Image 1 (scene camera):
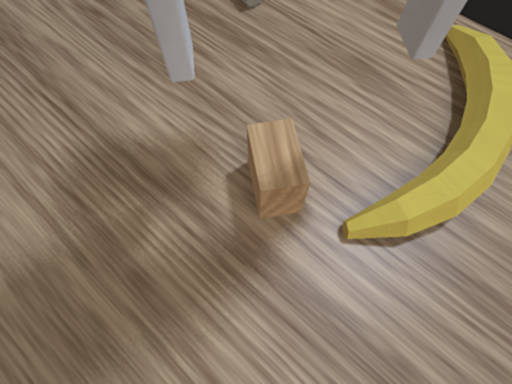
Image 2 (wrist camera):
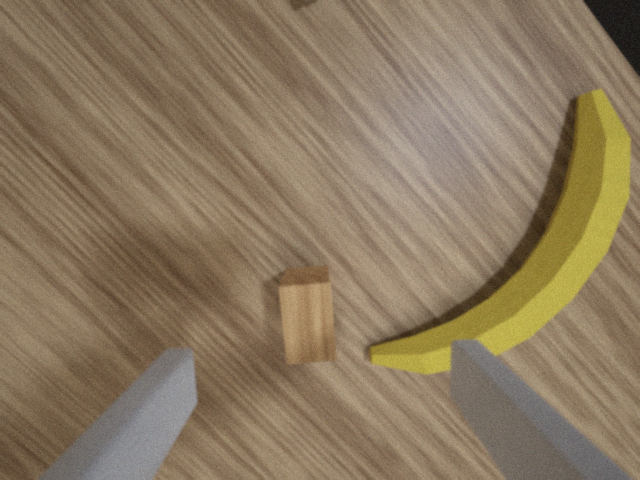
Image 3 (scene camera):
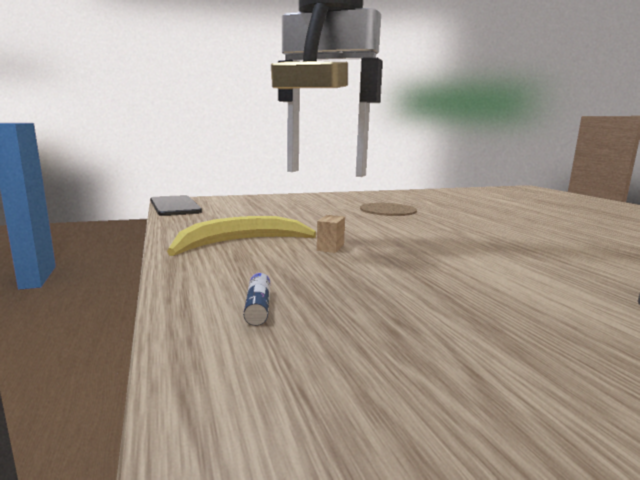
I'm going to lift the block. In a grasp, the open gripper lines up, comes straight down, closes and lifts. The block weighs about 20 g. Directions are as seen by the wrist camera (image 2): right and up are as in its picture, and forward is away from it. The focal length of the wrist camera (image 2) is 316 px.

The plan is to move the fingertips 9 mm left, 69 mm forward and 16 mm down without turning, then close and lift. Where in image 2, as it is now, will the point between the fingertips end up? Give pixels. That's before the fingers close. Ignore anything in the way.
(303, 347)

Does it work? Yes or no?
Yes

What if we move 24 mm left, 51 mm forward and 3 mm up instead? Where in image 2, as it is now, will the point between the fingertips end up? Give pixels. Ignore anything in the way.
(268, 318)

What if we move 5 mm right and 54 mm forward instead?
(333, 323)
